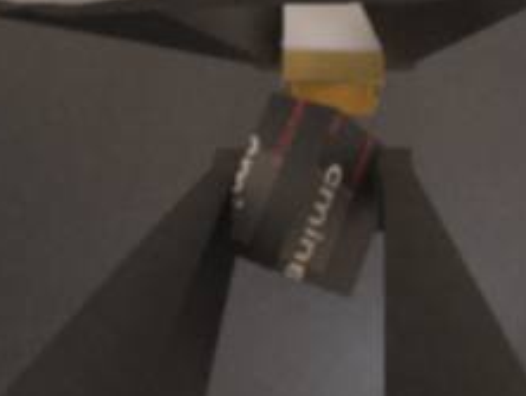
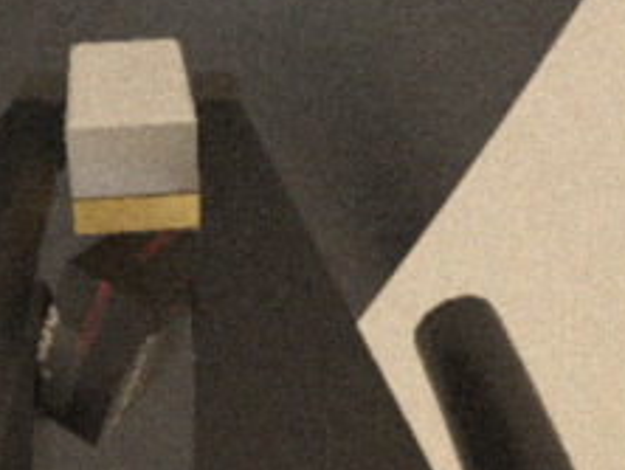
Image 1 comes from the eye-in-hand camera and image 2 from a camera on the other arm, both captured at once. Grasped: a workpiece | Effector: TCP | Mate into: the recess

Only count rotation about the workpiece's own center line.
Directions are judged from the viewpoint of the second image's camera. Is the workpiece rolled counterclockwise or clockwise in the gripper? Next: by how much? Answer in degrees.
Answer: 25.9 degrees clockwise

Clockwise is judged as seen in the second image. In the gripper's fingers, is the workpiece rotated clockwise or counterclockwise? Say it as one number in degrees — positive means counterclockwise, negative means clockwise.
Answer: -25.9

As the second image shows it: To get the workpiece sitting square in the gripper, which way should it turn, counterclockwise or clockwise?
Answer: Counterclockwise
